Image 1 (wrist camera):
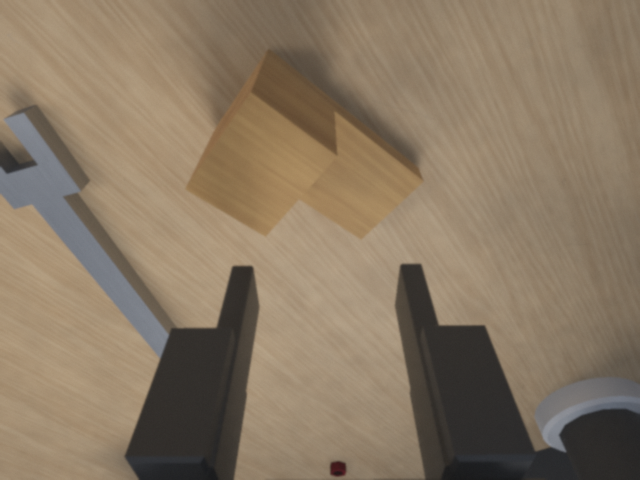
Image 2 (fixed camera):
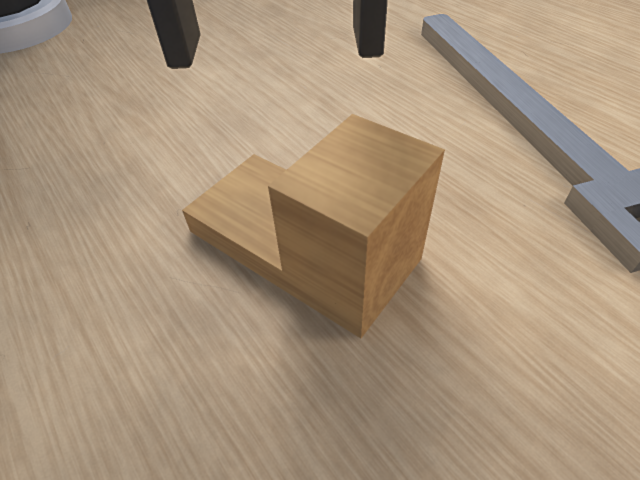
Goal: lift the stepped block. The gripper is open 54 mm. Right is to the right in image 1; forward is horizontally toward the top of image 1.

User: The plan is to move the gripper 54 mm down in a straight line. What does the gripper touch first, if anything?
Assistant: The stepped block
